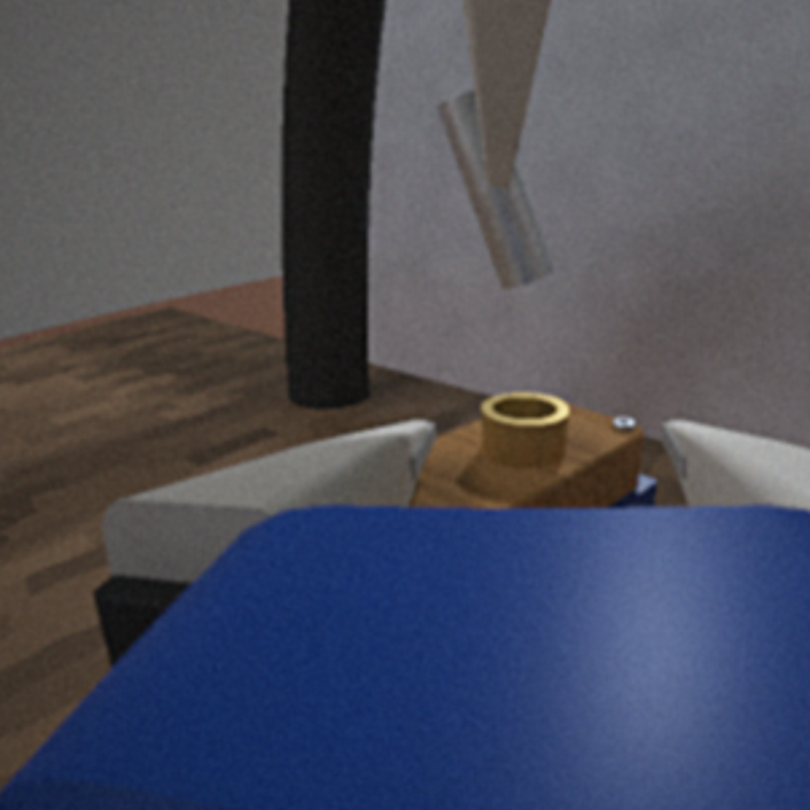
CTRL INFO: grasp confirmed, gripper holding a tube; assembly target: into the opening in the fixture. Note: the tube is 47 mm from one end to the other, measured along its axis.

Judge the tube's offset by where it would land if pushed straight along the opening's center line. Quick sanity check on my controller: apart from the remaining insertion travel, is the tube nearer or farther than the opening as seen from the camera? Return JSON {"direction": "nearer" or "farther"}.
{"direction": "farther"}
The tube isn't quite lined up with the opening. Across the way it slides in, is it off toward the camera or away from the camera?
away
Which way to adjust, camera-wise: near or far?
Near.
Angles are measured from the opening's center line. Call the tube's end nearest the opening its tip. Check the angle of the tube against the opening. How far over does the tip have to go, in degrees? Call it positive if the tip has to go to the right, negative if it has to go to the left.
-21.7°
